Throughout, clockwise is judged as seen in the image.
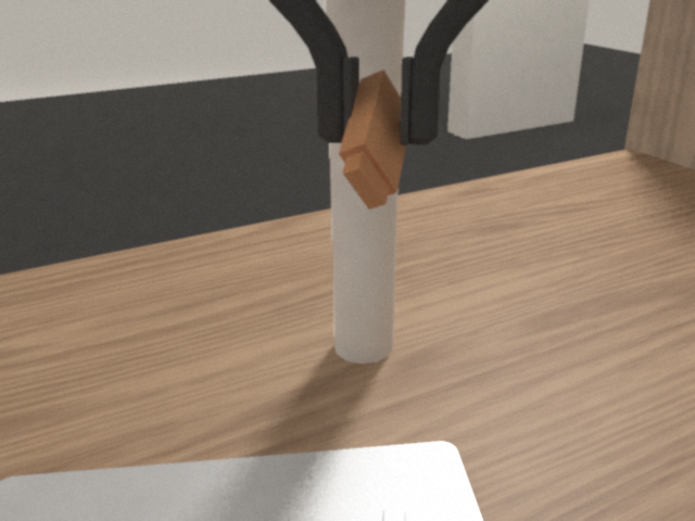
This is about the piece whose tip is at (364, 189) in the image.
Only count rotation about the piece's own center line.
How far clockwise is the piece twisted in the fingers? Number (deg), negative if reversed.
-26.5

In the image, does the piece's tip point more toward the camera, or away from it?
toward

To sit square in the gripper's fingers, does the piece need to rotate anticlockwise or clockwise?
clockwise
